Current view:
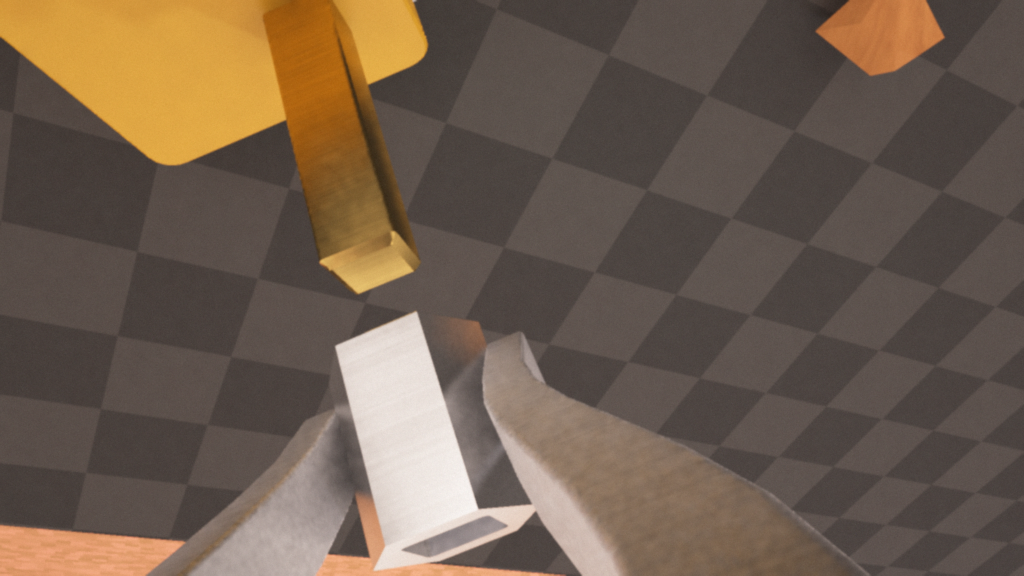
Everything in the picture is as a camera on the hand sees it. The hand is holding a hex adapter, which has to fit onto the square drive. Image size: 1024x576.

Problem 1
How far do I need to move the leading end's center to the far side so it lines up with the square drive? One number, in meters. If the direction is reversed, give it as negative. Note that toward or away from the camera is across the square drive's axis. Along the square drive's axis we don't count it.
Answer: -0.008
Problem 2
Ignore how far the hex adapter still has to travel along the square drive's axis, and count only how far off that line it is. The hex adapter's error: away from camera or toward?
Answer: Away from the camera.
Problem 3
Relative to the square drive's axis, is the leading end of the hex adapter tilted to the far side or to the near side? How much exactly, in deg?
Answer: 1 degree to the far side
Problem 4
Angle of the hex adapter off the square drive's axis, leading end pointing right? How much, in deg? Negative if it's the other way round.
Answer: -1
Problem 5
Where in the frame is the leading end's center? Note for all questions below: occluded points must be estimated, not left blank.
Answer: (402, 351)
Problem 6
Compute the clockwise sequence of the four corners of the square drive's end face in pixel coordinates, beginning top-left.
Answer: (328, 269), (392, 243), (416, 271), (357, 295)
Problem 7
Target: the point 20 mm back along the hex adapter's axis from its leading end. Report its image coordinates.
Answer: (437, 469)
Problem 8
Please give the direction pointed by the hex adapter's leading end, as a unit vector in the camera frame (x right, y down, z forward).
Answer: [-0.32, -0.84, 0.45]
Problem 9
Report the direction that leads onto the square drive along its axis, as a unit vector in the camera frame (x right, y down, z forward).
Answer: [-0.30, -0.85, 0.43]
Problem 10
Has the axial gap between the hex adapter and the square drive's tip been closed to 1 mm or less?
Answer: No
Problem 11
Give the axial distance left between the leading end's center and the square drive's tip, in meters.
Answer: 0.011
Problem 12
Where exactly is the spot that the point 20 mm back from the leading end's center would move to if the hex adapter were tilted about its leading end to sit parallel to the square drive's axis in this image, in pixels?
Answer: (435, 471)
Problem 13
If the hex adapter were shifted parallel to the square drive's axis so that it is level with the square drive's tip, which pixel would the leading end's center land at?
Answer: (386, 290)
